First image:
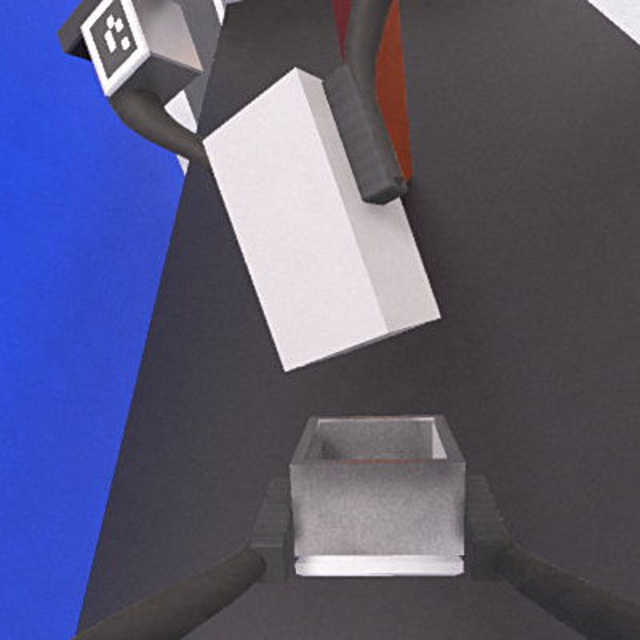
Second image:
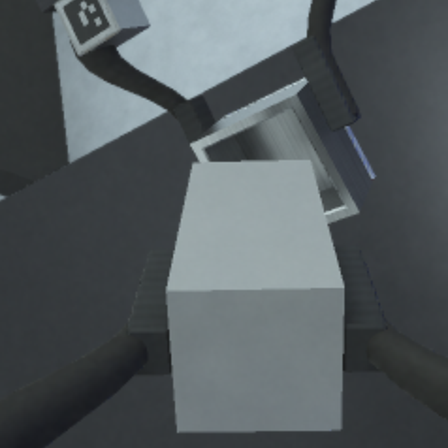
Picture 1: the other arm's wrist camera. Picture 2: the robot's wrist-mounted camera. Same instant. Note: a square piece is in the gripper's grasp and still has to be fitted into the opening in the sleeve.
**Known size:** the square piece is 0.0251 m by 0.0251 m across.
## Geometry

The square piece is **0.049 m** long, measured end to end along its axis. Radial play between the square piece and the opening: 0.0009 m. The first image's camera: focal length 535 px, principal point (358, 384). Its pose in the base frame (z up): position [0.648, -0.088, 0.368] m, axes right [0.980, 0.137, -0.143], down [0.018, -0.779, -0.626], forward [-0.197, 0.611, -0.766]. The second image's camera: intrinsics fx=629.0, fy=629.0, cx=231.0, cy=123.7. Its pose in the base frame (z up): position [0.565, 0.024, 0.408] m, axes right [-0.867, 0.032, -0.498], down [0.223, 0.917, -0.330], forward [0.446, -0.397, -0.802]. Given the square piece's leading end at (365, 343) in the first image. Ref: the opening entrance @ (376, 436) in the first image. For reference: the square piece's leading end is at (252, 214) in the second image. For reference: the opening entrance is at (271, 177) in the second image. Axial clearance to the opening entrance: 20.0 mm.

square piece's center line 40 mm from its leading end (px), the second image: (255, 327)
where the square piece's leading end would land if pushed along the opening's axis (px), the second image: (280, 178)
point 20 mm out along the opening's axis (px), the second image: (243, 212)
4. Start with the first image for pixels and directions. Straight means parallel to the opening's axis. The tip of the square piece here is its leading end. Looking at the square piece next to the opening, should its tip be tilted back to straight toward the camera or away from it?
Its tip should be tilted back away from the camera.
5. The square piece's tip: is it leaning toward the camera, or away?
toward
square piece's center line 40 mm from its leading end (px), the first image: (301, 160)
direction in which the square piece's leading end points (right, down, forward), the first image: [0.33, 0.94, 0.04]
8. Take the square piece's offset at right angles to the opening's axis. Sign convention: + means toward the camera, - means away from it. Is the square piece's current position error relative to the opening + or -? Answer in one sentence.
The error is -.
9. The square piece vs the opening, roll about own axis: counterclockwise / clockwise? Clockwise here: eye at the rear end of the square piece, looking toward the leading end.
clockwise
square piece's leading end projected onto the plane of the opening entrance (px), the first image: (367, 435)
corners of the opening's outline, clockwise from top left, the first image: (320, 420), (432, 418), (448, 457), (306, 459)
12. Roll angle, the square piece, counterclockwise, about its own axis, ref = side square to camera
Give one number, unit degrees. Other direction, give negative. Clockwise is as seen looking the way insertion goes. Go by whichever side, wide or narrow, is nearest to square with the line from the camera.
-31
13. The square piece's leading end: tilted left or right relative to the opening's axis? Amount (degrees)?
right, 18°
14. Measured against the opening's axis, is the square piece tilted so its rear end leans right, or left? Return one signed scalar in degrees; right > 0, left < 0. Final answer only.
-18
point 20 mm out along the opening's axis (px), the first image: (374, 344)
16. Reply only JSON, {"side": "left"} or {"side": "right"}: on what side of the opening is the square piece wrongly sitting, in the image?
{"side": "left"}
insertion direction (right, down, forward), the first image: [0.03, 0.98, 0.21]
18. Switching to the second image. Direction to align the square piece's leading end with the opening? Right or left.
left
